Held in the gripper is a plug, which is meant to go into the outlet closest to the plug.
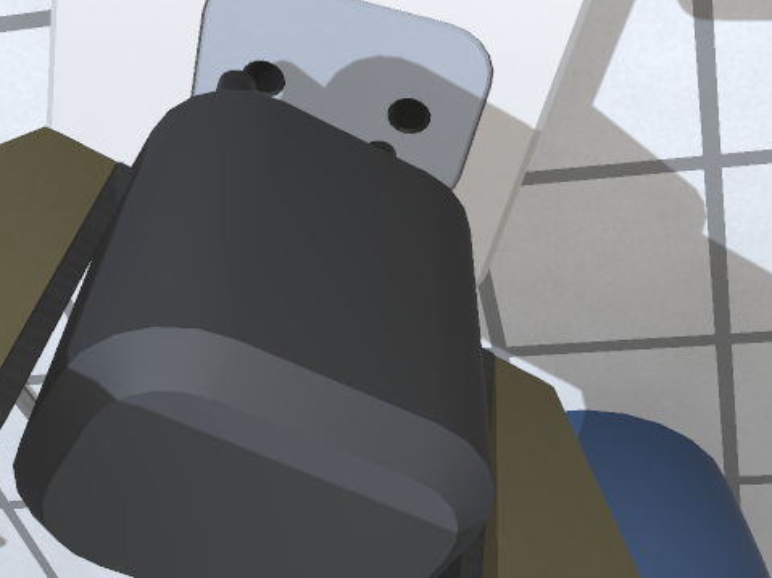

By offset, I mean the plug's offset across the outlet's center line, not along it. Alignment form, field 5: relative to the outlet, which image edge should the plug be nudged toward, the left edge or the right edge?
Right edge

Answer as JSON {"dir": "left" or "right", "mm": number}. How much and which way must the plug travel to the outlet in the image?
{"dir": "right", "mm": 2.3}

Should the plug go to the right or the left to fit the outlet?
It should go to the right.

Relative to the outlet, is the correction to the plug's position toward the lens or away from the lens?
Away from the lens

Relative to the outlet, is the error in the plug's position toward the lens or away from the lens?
Toward the lens

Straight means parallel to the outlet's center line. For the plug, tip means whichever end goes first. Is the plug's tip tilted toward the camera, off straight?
No.

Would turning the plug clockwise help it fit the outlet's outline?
No.

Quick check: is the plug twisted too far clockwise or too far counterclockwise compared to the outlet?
clockwise

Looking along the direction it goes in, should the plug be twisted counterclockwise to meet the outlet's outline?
Yes.

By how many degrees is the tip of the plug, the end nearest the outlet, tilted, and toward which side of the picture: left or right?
5.5° to the left

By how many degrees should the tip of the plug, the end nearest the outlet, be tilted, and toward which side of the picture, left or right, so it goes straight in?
5.5° to the right
